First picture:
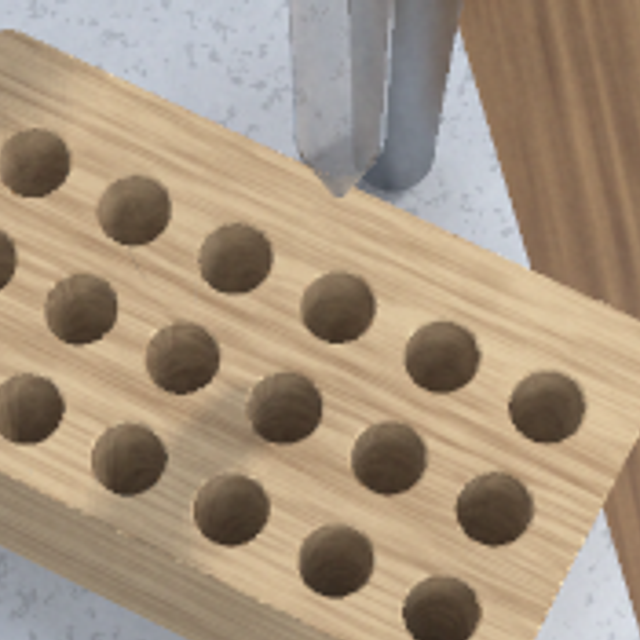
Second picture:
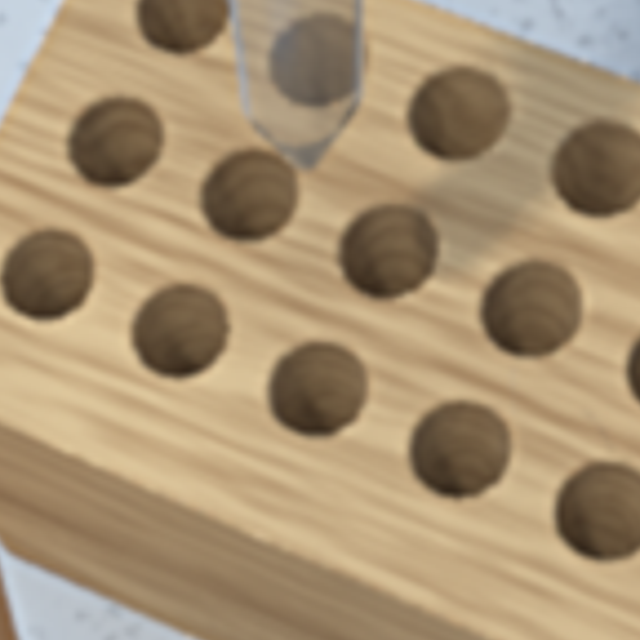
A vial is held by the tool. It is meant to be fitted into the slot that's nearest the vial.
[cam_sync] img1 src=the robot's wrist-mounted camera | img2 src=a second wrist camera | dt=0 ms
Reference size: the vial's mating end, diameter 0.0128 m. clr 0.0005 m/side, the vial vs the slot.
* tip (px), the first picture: (339, 187)
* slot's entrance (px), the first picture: (337, 306)
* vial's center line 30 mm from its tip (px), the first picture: (340, 28)
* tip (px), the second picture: (306, 157)
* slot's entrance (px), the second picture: (318, 388)
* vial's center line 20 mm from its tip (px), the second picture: (298, 28)
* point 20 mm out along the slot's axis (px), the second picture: (313, 309)
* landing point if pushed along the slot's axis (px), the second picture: (317, 349)
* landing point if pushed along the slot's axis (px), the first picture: (338, 335)
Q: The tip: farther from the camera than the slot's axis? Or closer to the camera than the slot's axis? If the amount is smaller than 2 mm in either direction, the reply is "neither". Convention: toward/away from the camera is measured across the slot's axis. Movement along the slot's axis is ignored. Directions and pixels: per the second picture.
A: farther
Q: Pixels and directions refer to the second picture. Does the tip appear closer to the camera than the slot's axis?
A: no
